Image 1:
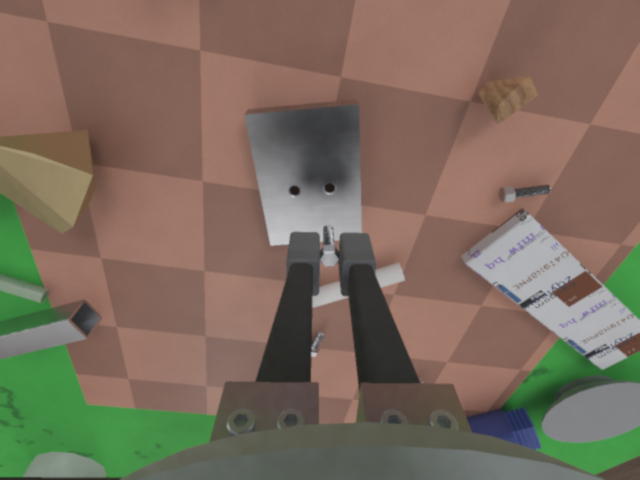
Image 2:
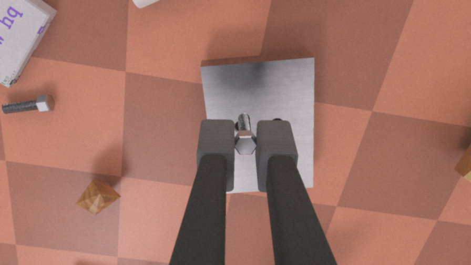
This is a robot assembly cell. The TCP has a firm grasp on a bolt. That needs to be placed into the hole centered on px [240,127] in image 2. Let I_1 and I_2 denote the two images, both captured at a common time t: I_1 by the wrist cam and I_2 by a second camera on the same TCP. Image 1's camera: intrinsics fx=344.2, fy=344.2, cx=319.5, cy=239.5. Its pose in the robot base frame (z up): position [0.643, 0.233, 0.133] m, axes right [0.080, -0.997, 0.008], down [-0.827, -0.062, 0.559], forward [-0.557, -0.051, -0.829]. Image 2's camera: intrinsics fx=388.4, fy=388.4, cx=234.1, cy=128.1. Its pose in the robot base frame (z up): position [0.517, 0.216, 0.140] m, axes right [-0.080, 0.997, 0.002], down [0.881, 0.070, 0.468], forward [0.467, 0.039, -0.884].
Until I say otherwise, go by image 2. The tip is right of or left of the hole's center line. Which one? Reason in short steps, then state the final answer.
Tip at (243, 118), hole at (240, 127)
Gap along the axis ≈ 13.1 mm
Pushed straight in, it lands at (243, 102)
Its miss has a component of 3.5 px right
Scale that way ≈ 2.7 px/mm
Offset = 3.5 / 2.7 = 1.3 mm
Final answer: right

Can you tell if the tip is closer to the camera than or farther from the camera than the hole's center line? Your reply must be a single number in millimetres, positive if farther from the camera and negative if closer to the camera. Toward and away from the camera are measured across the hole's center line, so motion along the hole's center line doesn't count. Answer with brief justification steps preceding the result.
Image 2: tip at (243, 118), hole at (240, 127)
Image 1: tip at (328, 228), hole at (329, 188)
Let g be the gap along the axis, d the offset away from image 2's camera, and s the offset to the right in image 2
s ≈ 1.3 mm
In image 2 it looks -3.0 mm out along the axis: 0.47 g + 0.89 d - 0.01 s = -3.0
In image 1 it looks 14.8 mm out along the axis: 0.43 g - 0.9 d - 0.03 s = 14.8
Solving: g = 13.1 mm, d = -10.3 mm
Final answer: -10.3

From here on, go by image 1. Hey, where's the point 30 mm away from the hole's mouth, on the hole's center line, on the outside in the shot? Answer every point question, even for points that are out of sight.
(332, 229)

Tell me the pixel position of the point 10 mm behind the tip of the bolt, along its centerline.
(328, 244)

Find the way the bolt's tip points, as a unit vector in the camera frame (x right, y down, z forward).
[0.00, -0.57, 0.82]

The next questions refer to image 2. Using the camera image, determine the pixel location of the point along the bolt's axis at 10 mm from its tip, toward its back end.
(244, 131)

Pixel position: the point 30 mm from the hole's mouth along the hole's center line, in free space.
(242, 172)

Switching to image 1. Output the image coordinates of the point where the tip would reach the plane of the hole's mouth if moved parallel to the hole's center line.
(327, 211)
